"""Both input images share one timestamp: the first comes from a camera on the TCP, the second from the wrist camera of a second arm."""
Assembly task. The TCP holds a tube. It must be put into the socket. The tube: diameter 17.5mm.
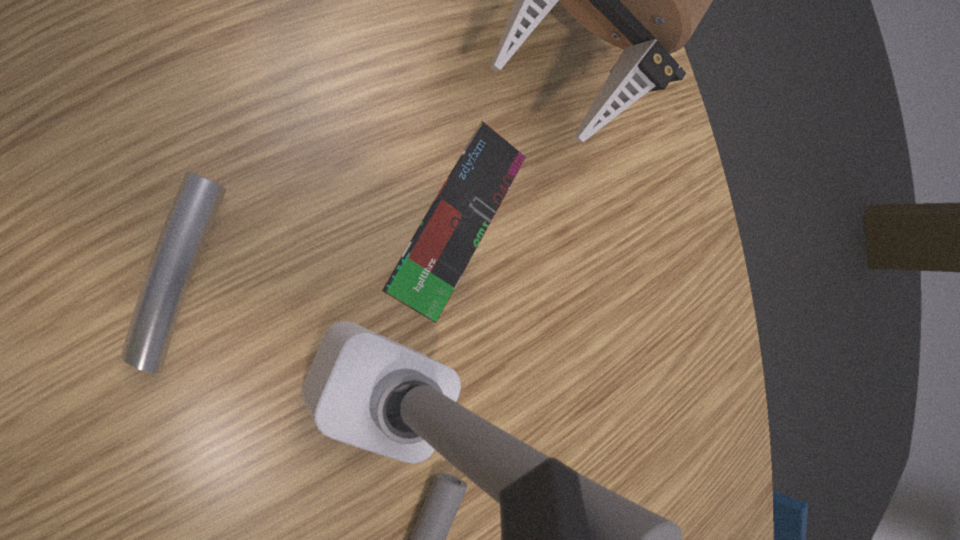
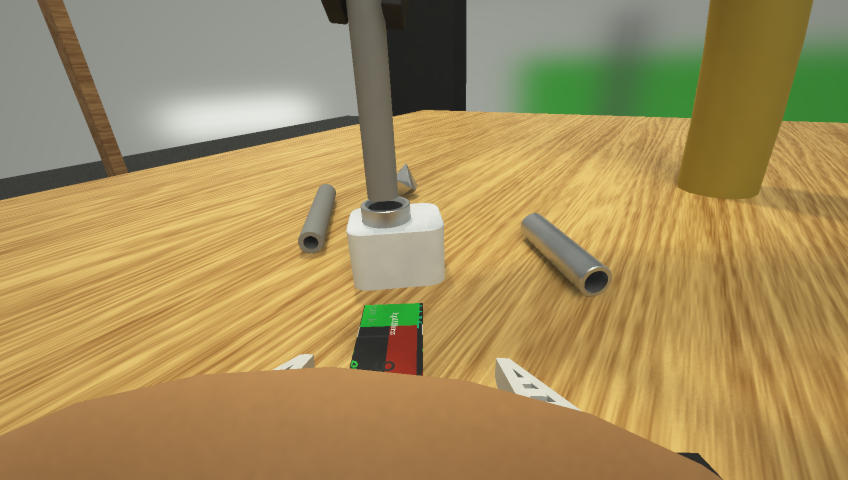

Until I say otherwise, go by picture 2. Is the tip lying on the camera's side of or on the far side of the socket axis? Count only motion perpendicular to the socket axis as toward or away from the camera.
Camera's side
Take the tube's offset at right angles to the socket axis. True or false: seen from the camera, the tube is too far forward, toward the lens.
True
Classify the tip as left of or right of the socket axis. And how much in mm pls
Left, 1 mm
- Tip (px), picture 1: (422, 407)
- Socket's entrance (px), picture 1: (412, 410)
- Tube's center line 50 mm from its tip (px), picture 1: (487, 455)
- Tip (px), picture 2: (383, 196)
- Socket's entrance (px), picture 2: (385, 203)
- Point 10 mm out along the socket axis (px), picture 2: (383, 186)
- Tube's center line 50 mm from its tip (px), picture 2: (374, 103)
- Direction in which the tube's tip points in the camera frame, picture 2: [0.04, 0.91, 0.42]
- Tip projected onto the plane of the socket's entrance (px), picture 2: (383, 205)
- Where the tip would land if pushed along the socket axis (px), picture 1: (416, 403)
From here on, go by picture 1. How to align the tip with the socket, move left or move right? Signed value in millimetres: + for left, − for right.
2
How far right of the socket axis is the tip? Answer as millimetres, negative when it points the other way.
2
